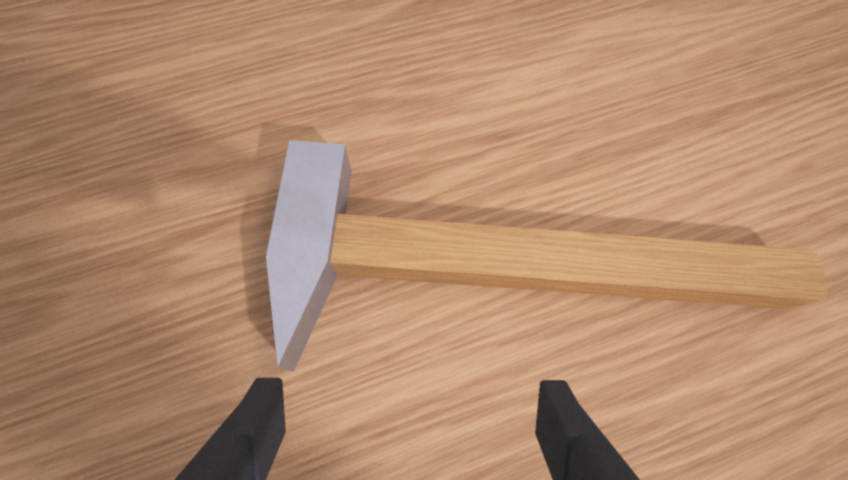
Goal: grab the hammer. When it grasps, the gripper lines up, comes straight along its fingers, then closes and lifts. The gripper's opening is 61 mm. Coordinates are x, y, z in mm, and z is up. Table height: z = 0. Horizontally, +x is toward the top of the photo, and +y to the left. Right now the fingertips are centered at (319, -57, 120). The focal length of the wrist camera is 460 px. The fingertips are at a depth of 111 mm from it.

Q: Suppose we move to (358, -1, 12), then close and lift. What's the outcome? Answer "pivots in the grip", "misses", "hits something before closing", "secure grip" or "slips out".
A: pivots in the grip

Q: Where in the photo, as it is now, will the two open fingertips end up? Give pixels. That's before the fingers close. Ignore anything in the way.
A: (233, 321) and (359, 322)

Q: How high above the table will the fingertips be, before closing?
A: 12 mm

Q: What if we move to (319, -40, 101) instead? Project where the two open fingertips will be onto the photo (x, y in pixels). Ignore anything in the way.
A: (237, 406) and (457, 407)

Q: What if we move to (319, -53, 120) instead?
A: (265, 405) and (518, 407)

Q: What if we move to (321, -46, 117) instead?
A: (243, 395) and (489, 397)

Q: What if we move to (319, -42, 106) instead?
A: (240, 406) and (467, 407)
